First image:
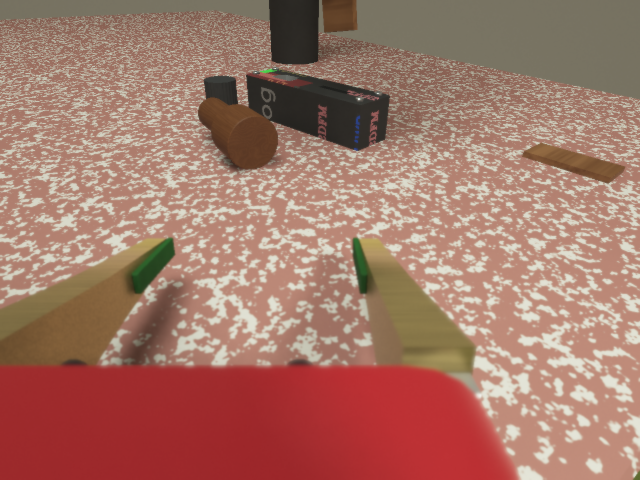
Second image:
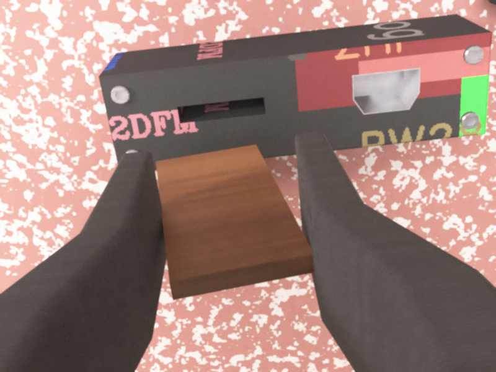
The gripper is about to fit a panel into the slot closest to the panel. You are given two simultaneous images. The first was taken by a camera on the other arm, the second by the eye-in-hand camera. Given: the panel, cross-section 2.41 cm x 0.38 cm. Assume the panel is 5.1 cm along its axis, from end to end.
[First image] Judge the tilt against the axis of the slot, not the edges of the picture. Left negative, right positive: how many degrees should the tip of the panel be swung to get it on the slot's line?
-6.1°
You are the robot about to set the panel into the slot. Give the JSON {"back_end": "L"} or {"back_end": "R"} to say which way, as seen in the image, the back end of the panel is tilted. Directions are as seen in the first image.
{"back_end": "L"}
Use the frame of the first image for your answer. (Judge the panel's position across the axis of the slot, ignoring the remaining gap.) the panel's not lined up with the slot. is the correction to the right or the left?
to the left
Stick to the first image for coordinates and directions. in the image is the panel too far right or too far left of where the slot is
too far right
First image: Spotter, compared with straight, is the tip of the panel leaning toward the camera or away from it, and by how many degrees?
Toward the camera, 6.3°
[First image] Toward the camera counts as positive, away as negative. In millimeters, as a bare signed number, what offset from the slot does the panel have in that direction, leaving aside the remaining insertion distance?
1.8
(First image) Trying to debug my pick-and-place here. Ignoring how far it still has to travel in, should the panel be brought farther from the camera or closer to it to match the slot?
Farther
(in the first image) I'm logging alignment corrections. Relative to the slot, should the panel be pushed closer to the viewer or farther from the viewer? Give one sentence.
It should be pushed farther from the viewer.
